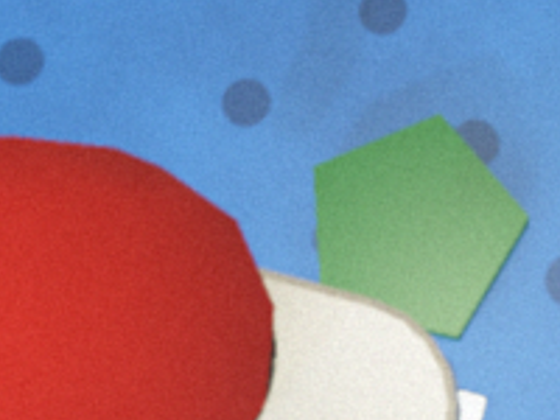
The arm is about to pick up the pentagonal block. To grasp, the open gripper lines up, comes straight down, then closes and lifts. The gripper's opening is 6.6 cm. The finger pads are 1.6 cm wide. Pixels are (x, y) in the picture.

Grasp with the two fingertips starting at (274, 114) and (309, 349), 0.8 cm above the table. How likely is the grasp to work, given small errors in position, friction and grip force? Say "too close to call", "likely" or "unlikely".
unlikely
